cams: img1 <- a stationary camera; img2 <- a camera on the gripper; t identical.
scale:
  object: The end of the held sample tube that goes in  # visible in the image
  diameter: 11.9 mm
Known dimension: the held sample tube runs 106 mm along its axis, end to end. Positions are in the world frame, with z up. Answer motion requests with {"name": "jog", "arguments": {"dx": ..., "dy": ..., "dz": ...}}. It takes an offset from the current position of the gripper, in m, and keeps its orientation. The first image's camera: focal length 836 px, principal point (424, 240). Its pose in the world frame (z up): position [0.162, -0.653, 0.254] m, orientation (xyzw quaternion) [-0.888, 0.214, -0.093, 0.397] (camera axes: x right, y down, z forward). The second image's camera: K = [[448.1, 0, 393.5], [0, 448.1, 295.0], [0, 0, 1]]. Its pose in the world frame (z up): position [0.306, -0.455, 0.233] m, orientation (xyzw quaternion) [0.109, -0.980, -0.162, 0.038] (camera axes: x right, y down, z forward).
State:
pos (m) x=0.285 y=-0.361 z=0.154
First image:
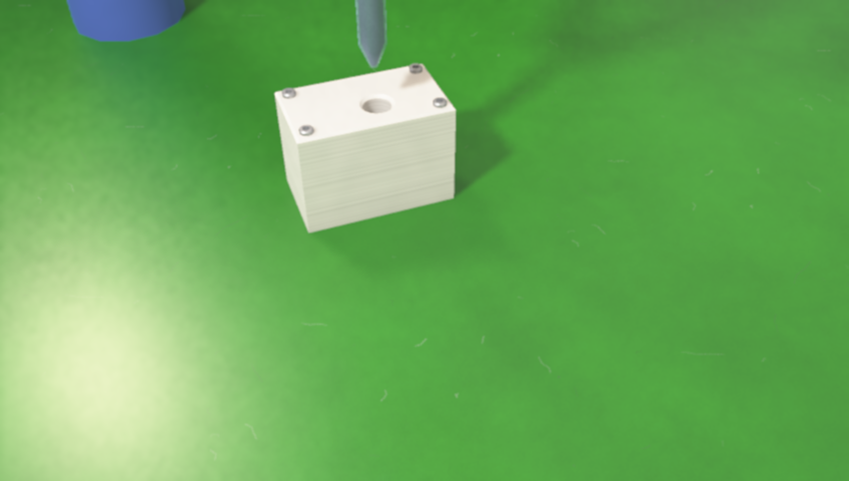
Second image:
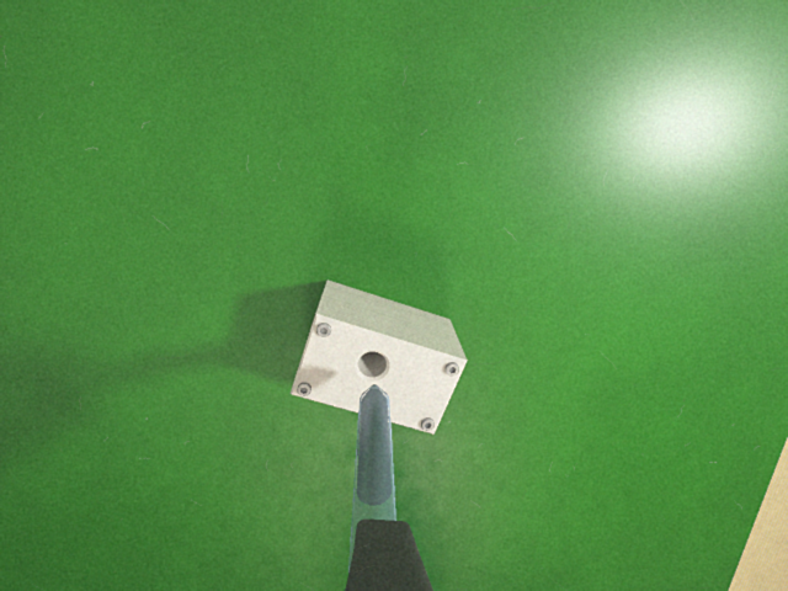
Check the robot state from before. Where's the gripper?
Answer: x=0.285 y=-0.361 z=0.154
